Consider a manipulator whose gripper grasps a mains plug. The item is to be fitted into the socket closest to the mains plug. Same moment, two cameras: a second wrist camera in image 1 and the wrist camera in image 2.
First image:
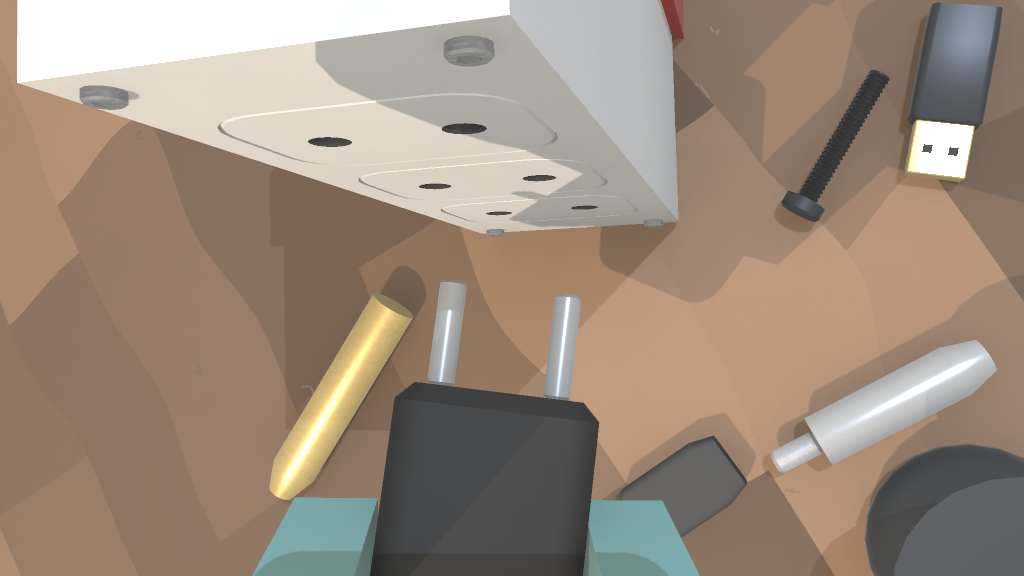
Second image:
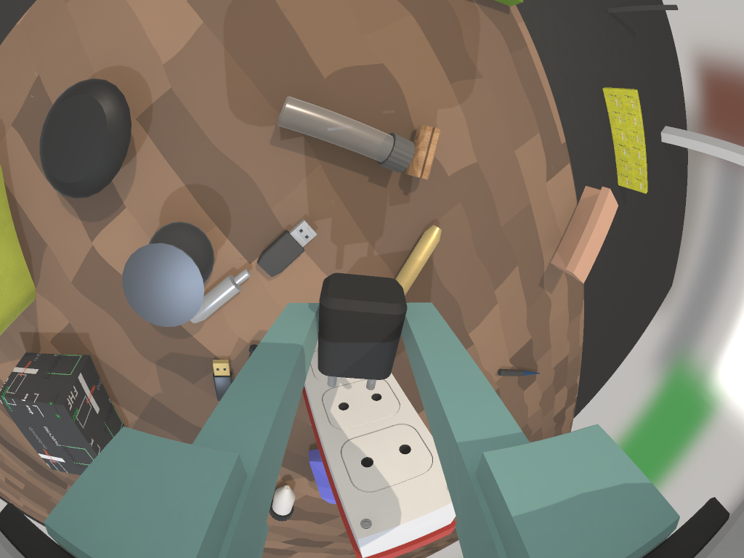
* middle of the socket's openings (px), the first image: (486, 182)
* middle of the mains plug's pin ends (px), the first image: (511, 288)
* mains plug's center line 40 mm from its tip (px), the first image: (480, 536)
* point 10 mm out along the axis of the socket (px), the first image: (487, 239)
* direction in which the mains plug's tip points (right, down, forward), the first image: [0.12, -0.98, 0.13]
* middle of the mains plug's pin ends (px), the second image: (351, 386)
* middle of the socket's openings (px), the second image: (360, 401)
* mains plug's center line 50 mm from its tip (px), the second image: (362, 303)
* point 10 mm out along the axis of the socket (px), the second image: (359, 389)
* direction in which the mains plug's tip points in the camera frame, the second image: [-0.12, 0.85, 0.51]
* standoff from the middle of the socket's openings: 18.7 mm
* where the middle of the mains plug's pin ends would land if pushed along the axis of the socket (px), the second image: (353, 409)
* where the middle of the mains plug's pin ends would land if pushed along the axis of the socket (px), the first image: (508, 176)
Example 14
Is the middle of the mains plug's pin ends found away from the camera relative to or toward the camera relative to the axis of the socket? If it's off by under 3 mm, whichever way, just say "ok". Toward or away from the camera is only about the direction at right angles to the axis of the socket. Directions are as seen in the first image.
toward
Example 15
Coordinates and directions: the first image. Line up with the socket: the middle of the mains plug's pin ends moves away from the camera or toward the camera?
away
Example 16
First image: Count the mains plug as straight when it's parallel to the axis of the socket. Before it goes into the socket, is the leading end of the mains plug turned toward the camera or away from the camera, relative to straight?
away
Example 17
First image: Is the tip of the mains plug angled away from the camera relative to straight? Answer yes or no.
yes
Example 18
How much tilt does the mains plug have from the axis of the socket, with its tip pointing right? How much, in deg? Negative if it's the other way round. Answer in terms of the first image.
+8.5
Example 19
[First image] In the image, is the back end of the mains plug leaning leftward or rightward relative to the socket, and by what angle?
Leftward, 8.5°
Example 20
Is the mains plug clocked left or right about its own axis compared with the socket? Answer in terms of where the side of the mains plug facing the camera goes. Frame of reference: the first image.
right
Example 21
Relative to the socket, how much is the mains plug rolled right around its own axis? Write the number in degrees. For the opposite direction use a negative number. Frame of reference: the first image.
+18.8
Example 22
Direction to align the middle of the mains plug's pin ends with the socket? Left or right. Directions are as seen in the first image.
left
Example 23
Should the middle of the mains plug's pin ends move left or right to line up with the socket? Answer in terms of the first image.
left
